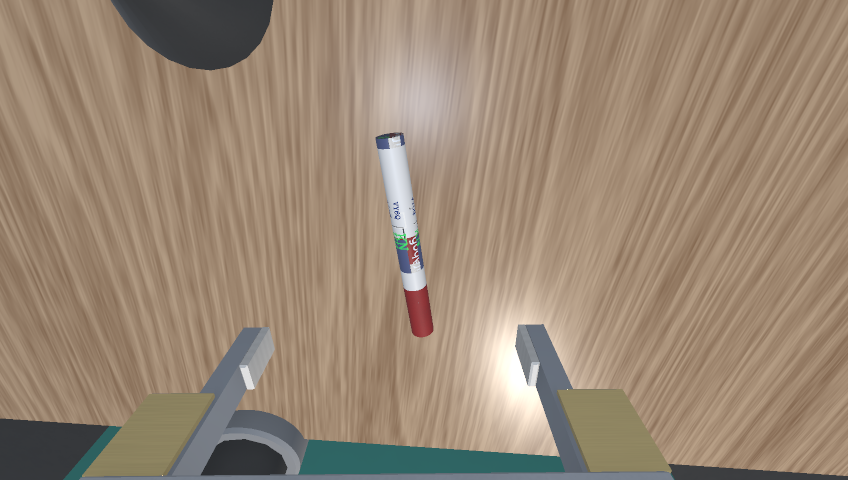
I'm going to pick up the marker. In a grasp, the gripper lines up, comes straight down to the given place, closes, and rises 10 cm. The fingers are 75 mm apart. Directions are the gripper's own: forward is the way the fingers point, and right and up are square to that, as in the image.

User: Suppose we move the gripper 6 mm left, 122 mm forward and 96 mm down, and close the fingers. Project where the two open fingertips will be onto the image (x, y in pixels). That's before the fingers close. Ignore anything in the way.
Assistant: [354, 324] and [456, 323]

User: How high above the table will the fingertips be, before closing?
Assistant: 6 mm

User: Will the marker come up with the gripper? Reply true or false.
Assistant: true
